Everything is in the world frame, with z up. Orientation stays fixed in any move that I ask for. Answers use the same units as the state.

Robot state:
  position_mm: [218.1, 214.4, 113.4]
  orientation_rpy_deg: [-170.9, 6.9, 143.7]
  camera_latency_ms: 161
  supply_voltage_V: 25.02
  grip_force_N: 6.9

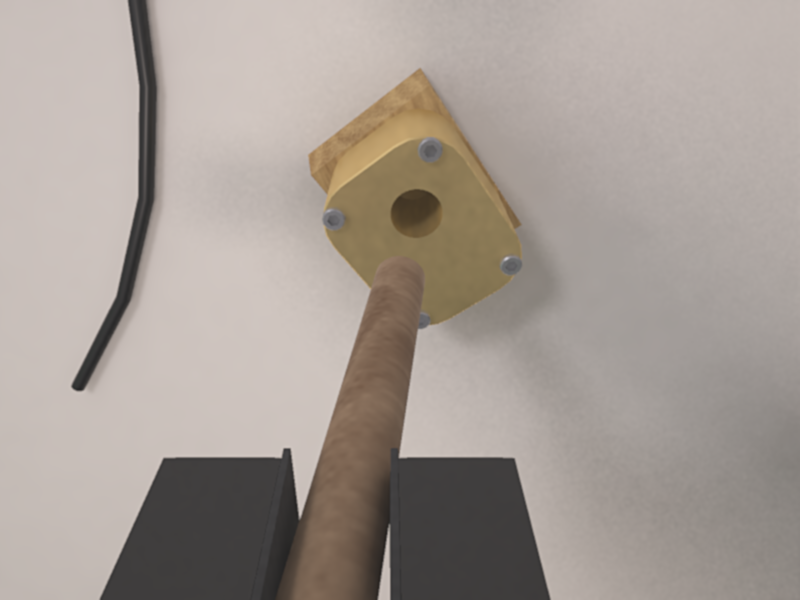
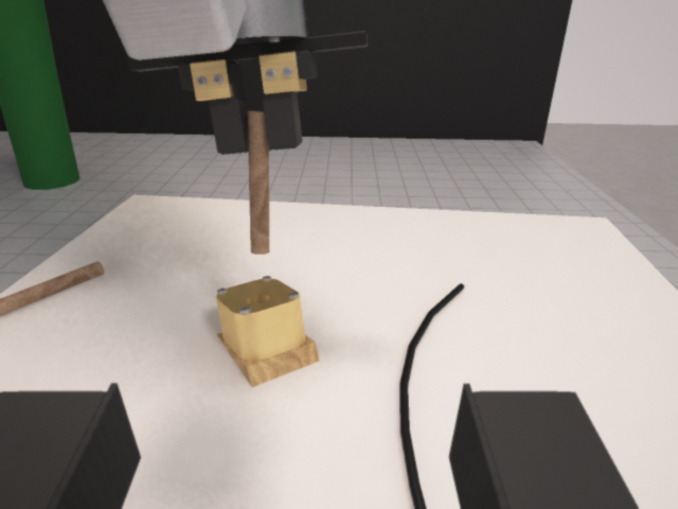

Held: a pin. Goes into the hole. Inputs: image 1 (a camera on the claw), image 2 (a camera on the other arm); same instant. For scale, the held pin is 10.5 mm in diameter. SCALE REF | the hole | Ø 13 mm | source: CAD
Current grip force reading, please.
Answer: 6.9 N
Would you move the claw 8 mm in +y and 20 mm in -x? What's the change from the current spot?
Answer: [-20.0, 8.0, 0.0]
